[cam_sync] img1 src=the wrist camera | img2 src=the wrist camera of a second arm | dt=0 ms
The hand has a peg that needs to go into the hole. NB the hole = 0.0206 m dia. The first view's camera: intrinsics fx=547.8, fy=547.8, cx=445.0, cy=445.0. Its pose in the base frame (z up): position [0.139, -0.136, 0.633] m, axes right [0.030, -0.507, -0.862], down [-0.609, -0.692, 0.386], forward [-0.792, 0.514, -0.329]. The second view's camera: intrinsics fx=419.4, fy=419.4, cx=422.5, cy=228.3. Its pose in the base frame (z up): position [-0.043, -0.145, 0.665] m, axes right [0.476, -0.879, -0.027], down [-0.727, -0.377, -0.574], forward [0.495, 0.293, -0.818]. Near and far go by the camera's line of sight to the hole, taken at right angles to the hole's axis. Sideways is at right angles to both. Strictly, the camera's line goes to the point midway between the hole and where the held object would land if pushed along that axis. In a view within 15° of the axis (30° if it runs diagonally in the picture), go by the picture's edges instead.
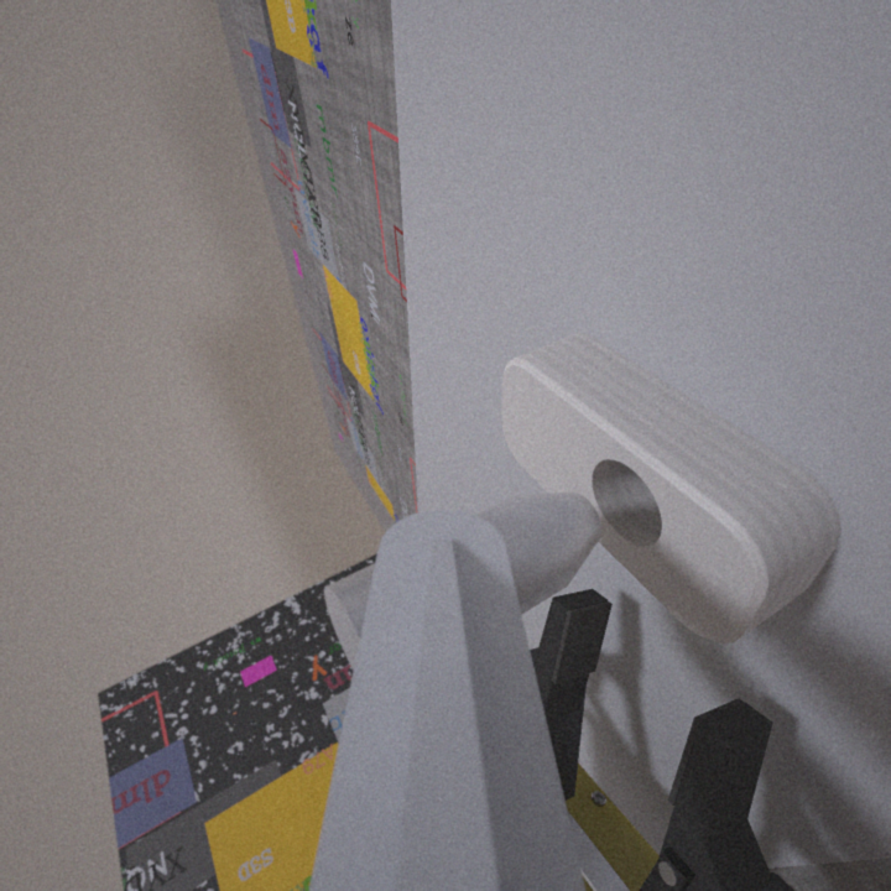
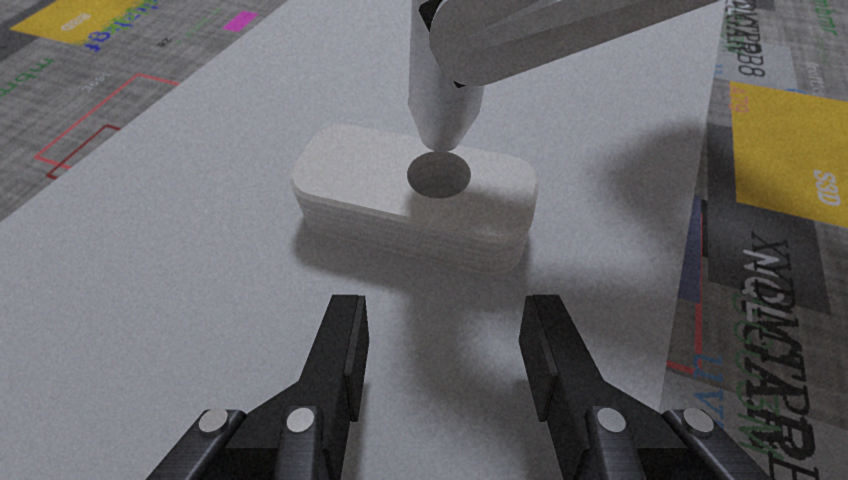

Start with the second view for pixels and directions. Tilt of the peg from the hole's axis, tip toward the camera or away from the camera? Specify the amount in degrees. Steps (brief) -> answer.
If it were straight, the peg would be seen about 47° from end-on
It's seen about 52° from end-on
Its rear end leans 52 - 47 = 5° away from the camera, so its tip points toward the camera
So: toward, 5 deg
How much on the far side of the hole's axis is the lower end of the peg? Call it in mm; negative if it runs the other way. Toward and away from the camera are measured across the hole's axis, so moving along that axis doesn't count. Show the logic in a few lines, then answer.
The second view: tip at (440, 139), hole at (438, 173)
The first view: tip at (581, 517), hole at (624, 503)
Let g be the gap along the axis, d the offset away from the second view's camera, and s the offset to the right in the second view
s ≈ 0.4 mm
In the second view it looks 10.2 mm out along the axis: 0.68 g + 0.74 d = 10.2
In the first view it looks 9.0 mm out along the axis: 0.84 g - 0.38 d - 0.38 s = 9.0
Solving: g = 12.1 mm, d = 2.7 mm
So: 2.7
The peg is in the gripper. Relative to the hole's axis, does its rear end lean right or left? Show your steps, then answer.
Tip at (440, 139)
10 mm back along its center line: (443, 111)
If it were straight, that would be at (440, 112)
The difference has a component of 2.8 px right
At about 3.55 px/mm, that's 2.8 / 3.55 = 0.8 mm
Its rear end leans asin(0.8 / 10) = 5° that way, so its tip points left
So: right
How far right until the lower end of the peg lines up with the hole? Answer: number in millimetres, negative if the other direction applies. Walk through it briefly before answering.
Tip at (440, 139), hole at (438, 173)
Gap along the axis ≈ 12.1 mm
Pushed straight in, it lands at (440, 167)
Its miss has a component of 1.3 px right
Scale that way ≈ 3.1 px/mm
Offset = 1.3 / 3.1 = 0.4 mm
So: -0.4
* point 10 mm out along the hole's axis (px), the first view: (588, 523)
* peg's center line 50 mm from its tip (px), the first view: (362, 637)
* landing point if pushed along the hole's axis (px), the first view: (625, 493)
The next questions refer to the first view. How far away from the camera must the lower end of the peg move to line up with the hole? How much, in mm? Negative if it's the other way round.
2.2
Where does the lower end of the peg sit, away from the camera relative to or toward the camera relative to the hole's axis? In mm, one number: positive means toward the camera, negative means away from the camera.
2.2
